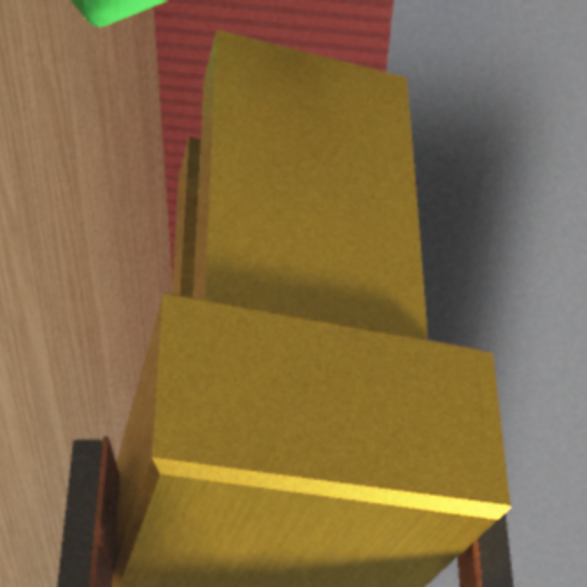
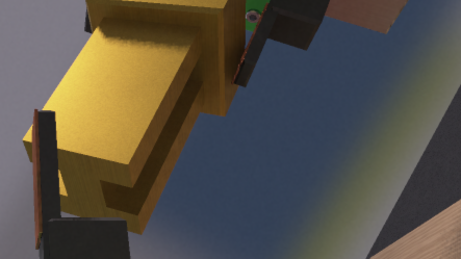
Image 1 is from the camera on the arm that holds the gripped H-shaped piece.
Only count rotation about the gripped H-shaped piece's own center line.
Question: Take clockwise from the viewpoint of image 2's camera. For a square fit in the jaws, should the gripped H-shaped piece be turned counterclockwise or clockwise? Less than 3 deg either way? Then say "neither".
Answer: clockwise
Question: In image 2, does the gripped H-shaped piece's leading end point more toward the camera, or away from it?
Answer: toward
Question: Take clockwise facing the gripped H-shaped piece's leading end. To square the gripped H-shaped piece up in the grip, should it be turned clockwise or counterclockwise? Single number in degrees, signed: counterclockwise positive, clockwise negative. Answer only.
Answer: -16
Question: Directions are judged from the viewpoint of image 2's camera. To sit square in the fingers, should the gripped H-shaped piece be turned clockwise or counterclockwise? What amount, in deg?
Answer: clockwise, 16 deg
